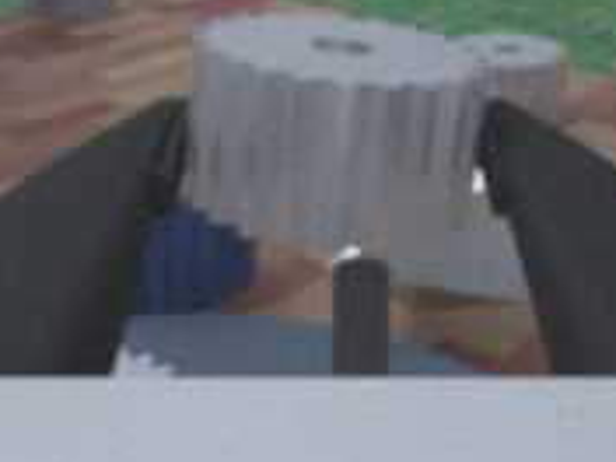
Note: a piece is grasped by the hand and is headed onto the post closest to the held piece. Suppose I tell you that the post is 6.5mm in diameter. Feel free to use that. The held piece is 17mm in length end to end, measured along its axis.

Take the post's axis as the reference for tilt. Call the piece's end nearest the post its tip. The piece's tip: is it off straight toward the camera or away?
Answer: Toward, by 4°.

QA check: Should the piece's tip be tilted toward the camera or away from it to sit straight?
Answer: The tip should be tilted 4° away from the camera.

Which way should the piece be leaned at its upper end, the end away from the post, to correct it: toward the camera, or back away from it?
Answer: Toward the camera

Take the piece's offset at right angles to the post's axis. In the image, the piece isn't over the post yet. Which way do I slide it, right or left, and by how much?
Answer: Right, 3.9 mm

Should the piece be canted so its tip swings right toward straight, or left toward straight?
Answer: Right

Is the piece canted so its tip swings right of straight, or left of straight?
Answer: Left
